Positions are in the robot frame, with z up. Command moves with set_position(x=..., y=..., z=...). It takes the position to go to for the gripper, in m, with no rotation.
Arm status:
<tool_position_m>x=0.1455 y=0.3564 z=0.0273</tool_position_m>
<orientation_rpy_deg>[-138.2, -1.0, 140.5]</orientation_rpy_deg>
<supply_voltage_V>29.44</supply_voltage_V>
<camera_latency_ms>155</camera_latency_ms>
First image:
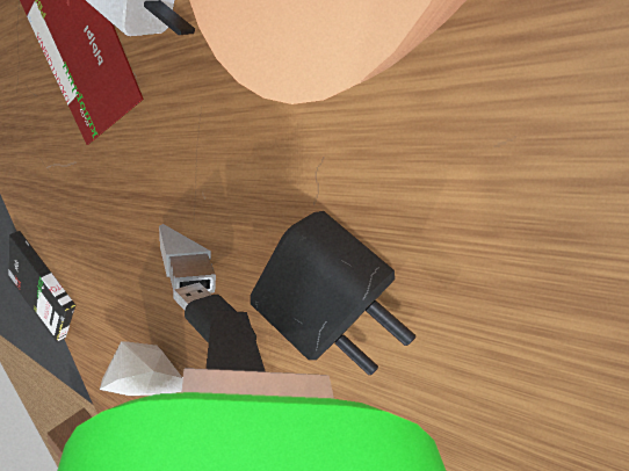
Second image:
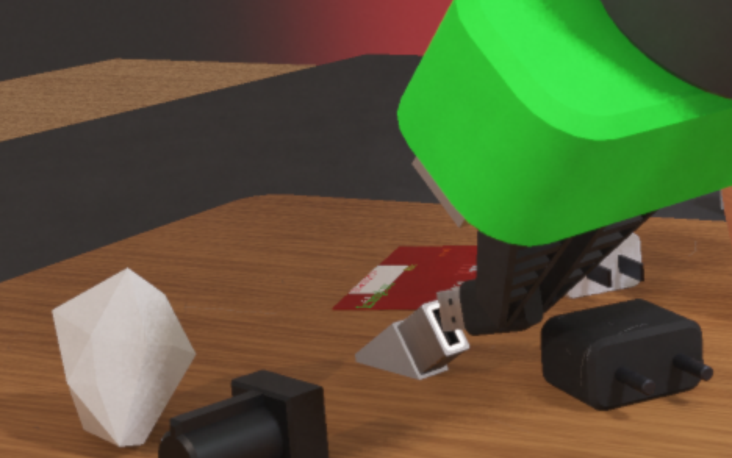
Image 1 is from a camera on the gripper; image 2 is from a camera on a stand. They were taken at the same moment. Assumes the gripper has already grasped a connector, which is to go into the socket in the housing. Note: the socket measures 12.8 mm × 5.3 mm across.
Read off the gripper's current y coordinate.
0.3564 m
